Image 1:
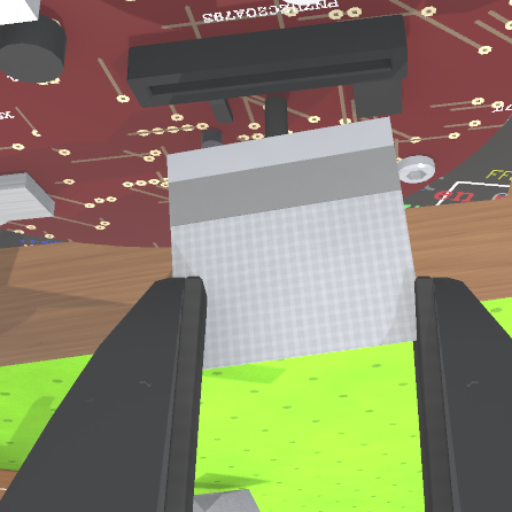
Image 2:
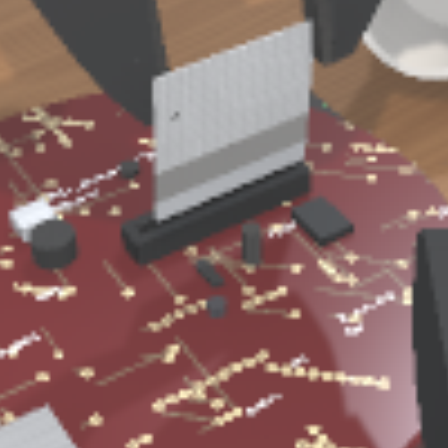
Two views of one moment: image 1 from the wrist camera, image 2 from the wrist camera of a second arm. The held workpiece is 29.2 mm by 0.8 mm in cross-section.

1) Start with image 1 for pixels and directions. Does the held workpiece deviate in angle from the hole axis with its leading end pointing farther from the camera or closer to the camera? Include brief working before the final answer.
If it were straight, the held workpiece would be seen about 58° from end-on
It's seen about 63° from end-on
Its rear end leans 63 - 58 = 5° farther from the camera, so its leading end points closer to the camera
Answer: closer

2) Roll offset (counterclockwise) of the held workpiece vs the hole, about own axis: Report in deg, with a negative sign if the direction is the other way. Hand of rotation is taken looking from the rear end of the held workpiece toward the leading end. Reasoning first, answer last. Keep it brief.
Across its leading end, its midline runs from x=171, y=155 to x=386, y=118
Matched to the hole, that would run from x=169, y=153 to x=386, y=120
So it's rolled about 3° counterclockwise
Answer: 3

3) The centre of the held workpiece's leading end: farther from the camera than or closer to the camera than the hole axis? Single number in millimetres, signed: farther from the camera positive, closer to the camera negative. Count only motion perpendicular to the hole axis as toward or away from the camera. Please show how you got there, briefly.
Image 1: leading end at x=276, y=137, hole at x=268, y=78
Image 2: leading end at x=231, y=187, hole at x=217, y=196
Let g be the gap along the axis, d the offset away from image 1's camera, and s the offset to the right in image 1
s ≈ 0.8 mm
In image 1 it looks 7.4 mm out along the axis: 0.81 g + 0.59 d = 7.4
In image 2 it looks 1.3 mm out along the axis: 0.77 g - 0.6 d + 0.21 s = 1.3
Solving: g = 5.4 mm, d = 5.1 mm
Answer: 5.1

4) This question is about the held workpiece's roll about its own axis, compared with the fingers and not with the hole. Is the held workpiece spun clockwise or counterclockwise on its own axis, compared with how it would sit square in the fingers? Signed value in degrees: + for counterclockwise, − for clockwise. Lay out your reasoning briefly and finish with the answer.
Across its leading end, its midline runs from x=171, y=155 to x=386, y=118
Square in the fingers, that would run from x=166, y=147 to x=385, y=126
So it's rolled about 9° counterclockwise
Answer: 9

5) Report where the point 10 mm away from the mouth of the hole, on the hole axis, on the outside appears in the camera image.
x=271, y=147

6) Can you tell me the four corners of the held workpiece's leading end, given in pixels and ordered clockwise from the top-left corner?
x=170, y=154, x=385, y=117, x=386, y=120, x=172, y=156

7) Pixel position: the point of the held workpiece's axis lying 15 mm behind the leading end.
x=288, y=247

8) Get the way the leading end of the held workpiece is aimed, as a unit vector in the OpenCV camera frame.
[-0.11, -0.93, 0.35]

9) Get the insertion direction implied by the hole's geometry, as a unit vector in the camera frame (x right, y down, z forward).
[-0.05, -0.90, 0.43]

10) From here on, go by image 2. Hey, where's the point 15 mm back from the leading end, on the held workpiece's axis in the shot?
x=234, y=117

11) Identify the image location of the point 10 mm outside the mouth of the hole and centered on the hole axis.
x=214, y=150

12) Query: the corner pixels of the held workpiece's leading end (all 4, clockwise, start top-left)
x=157, y=217, x=299, y=156, x=302, y=159, x=159, y=220

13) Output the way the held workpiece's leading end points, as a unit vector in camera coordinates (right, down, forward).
[-0.05, 0.72, 0.70]

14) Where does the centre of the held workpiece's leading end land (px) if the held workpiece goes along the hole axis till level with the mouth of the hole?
x=233, y=212

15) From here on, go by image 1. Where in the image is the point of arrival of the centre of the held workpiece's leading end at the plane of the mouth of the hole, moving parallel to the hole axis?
x=275, y=101

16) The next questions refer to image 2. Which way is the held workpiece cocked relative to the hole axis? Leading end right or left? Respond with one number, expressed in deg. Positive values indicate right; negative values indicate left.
-5
